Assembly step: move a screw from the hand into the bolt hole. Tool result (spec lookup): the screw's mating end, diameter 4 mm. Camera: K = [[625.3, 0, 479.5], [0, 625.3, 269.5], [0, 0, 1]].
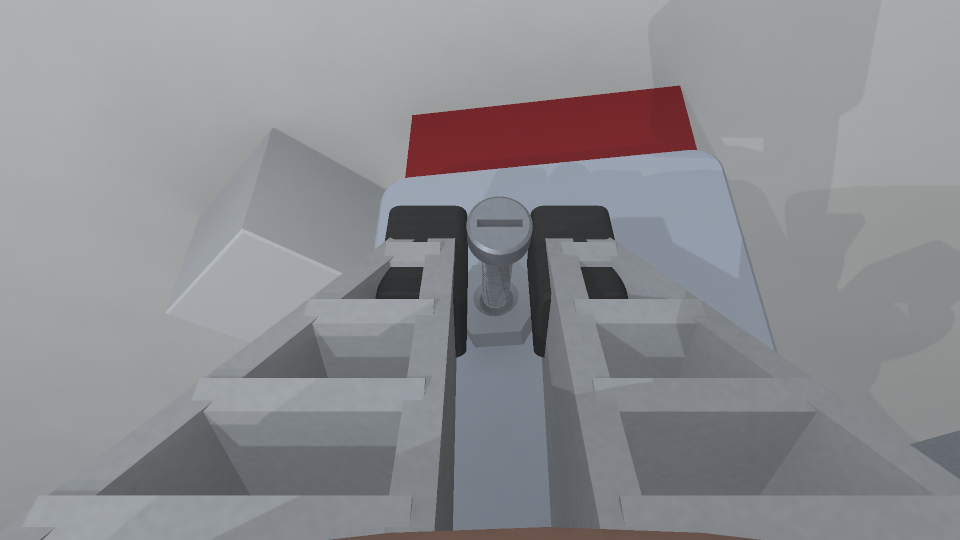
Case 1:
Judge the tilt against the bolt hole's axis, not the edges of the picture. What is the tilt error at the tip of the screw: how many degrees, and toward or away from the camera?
12° away from the camera

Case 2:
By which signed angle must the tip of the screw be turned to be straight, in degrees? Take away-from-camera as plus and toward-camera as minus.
-12°

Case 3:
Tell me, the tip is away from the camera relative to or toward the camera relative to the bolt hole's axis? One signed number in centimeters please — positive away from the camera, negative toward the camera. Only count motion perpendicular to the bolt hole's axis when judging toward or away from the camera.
-0.03

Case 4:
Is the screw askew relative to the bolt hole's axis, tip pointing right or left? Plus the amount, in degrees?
left, 6°

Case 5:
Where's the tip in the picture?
(495, 296)

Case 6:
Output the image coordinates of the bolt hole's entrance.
(495, 296)

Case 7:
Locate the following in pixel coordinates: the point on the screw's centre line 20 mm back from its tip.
(499, 232)

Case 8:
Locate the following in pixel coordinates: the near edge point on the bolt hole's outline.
(499, 310)

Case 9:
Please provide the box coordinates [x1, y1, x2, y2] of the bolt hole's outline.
[478, 282, 512, 311]

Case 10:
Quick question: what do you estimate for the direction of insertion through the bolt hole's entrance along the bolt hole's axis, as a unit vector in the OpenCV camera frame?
[0.15, 0.57, 0.81]

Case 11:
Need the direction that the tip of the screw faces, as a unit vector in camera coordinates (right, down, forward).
[0.00, 0.41, 0.91]

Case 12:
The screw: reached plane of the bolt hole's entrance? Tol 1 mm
yes

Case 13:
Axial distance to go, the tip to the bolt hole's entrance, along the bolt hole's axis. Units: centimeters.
0.06 cm

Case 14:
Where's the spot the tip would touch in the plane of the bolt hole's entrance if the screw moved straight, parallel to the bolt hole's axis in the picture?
(495, 298)

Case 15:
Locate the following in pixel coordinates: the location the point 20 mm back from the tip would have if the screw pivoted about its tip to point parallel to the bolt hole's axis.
(473, 207)
